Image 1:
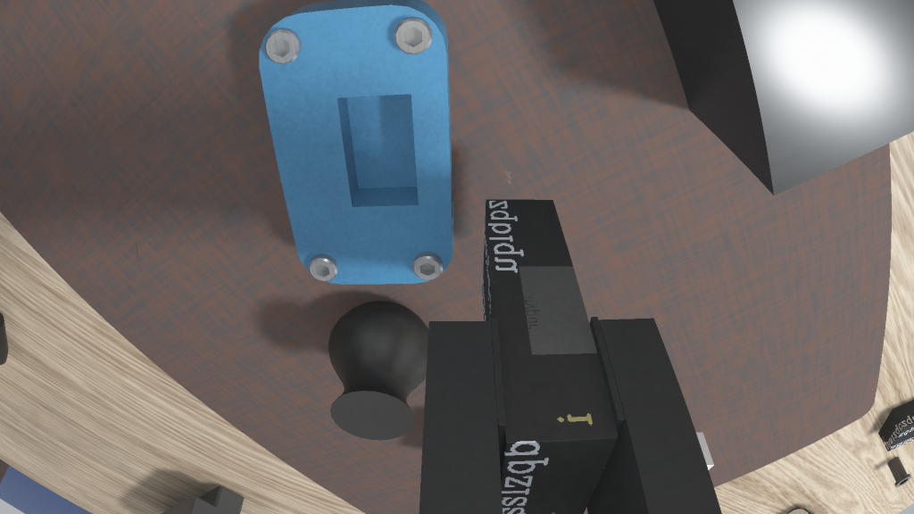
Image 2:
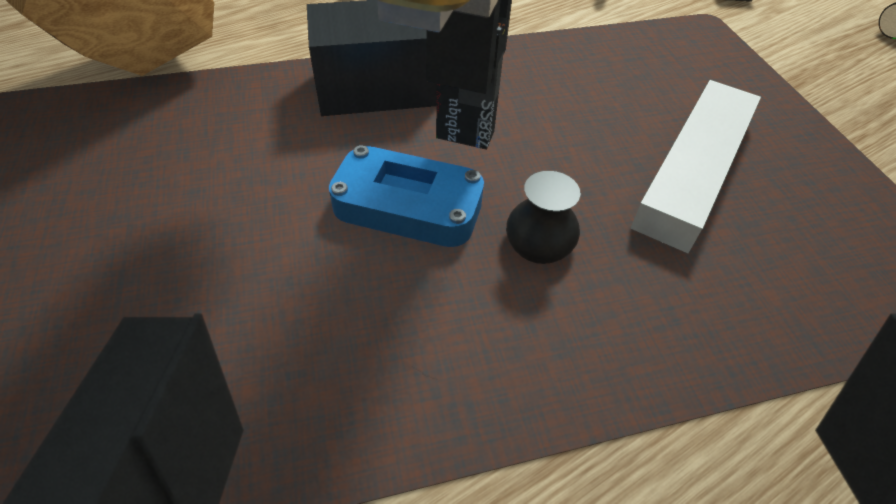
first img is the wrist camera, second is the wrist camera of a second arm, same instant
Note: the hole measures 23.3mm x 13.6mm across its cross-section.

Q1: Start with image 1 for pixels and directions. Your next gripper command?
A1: Shift the held item 26.8 mm left and 16.7 mm to the near side. Then push it straight in.
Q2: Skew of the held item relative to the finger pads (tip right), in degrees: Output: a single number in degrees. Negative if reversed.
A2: 0
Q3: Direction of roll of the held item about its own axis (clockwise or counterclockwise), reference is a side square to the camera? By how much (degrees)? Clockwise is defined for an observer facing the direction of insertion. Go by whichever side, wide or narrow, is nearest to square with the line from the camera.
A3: 11° clockwise
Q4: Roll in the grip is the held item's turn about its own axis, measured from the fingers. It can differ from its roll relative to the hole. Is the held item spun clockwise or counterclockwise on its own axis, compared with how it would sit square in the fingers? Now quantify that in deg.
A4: 0°
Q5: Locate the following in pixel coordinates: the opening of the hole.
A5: [379, 153]
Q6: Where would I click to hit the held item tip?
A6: [515, 248]
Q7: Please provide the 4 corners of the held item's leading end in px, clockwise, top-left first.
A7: [485, 198], [553, 199], [541, 291], [482, 291]
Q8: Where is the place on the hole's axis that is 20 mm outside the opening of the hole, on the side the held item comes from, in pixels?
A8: [362, 207]
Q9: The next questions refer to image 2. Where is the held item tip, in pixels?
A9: [465, 135]
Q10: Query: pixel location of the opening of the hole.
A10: [405, 176]
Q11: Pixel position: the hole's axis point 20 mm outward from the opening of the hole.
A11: [404, 138]
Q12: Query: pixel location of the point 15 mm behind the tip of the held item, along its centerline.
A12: [467, 105]
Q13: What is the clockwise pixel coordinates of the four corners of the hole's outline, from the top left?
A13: [384, 160], [437, 172], [427, 194], [373, 181]
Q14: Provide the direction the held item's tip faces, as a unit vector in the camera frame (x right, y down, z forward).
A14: [-0.03, 0.63, 0.77]
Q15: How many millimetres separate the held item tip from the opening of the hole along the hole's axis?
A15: 6.3 mm
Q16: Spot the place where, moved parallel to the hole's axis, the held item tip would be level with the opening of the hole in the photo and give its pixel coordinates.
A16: [464, 146]
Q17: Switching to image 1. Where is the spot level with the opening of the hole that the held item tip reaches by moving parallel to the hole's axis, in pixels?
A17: [513, 230]
